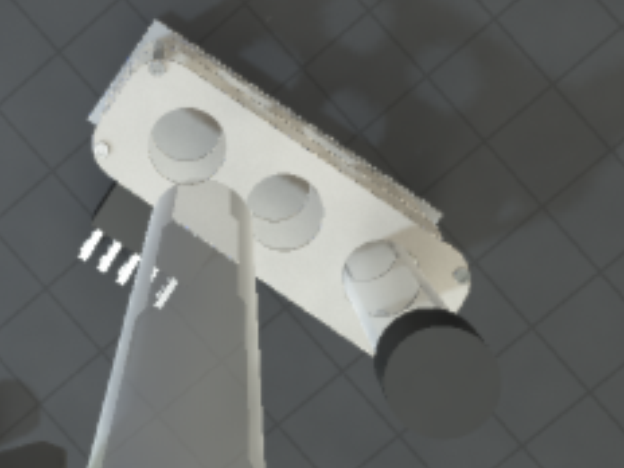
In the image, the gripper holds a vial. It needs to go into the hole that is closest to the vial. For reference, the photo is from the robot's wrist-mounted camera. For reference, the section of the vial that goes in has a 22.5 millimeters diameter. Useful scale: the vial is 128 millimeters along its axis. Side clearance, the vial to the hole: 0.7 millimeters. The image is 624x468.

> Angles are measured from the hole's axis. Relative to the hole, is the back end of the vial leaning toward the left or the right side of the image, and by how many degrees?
Toward the left side, 3.3 degrees
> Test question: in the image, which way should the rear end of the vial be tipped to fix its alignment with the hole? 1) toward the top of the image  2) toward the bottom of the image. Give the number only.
1
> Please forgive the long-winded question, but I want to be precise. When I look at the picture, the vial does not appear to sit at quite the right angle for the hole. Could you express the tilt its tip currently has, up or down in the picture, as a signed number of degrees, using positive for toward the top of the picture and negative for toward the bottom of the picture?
+2.9°
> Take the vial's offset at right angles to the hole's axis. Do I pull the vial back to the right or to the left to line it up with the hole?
left
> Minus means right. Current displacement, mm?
-2.2 mm
